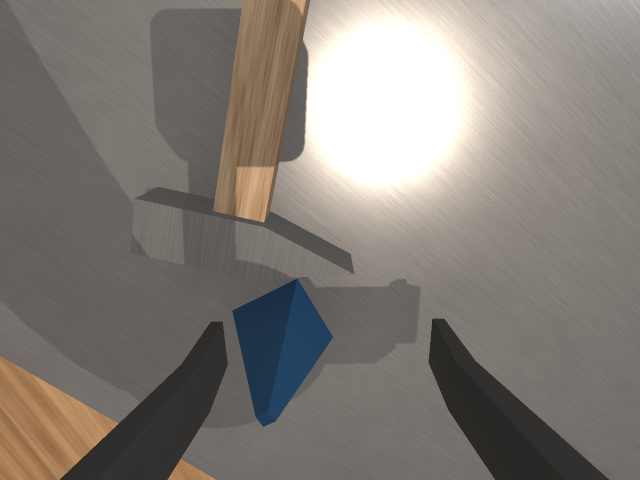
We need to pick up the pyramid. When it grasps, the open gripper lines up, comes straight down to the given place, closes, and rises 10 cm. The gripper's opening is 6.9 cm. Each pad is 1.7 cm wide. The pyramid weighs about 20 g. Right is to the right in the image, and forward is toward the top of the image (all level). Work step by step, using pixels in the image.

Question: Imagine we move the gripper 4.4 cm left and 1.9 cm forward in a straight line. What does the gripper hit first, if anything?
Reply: Path of the gripper's tip: [327, 342] to [191, 291]
Height above the table: 3.7 cm to 3.7 cm
Nothing is in the way.
Answer: Nothing
